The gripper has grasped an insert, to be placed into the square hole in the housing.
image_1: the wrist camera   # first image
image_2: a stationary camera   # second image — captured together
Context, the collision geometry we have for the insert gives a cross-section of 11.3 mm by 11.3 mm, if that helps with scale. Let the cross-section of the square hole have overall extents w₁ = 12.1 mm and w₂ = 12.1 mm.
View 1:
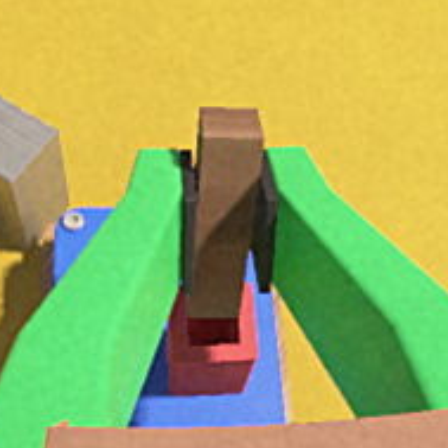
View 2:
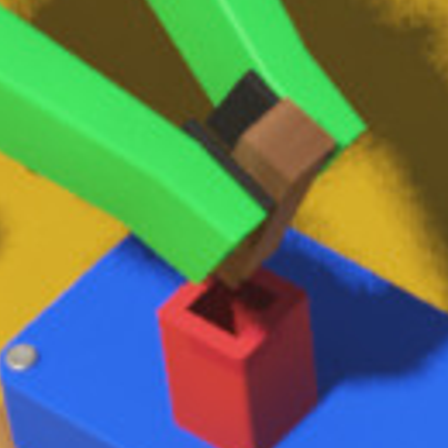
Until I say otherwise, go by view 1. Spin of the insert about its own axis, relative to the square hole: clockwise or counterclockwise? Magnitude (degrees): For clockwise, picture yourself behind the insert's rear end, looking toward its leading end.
2° clockwise
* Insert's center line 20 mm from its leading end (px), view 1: [219, 229]
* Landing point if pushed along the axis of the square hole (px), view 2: [237, 298]
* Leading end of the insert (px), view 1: [211, 299]
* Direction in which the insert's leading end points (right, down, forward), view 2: [-0.38, 0.42, 0.82]
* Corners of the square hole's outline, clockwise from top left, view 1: [185, 299], [237, 297], [241, 344], [188, 346]
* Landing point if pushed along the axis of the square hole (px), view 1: [207, 321]
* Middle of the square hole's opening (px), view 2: [232, 303]
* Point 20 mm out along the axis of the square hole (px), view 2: [222, 228]
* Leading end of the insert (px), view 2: [231, 248]
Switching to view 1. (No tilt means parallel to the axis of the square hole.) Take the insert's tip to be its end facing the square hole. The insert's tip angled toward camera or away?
toward
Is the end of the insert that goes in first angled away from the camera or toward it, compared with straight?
toward
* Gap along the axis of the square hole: 13.7 mm
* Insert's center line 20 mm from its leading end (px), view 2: [255, 202]
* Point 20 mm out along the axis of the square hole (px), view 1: [219, 289]
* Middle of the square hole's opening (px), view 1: [213, 321]
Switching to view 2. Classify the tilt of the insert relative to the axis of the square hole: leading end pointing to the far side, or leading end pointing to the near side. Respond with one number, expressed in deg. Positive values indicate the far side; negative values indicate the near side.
20
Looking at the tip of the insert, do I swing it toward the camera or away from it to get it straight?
Toward
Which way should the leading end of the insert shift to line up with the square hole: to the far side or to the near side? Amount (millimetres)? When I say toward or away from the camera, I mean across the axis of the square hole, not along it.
0.8 mm to the near side
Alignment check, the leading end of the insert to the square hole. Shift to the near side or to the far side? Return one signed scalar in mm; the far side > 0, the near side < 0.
-0.8
